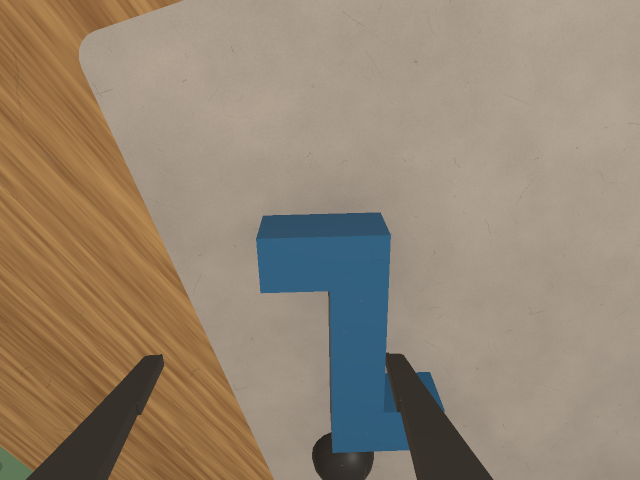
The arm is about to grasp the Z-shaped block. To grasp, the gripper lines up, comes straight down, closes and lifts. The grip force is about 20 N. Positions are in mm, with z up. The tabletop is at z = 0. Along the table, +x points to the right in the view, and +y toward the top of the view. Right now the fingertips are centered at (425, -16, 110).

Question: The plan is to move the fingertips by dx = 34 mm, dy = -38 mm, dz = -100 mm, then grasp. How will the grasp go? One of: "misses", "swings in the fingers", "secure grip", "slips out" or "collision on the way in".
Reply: secure grip
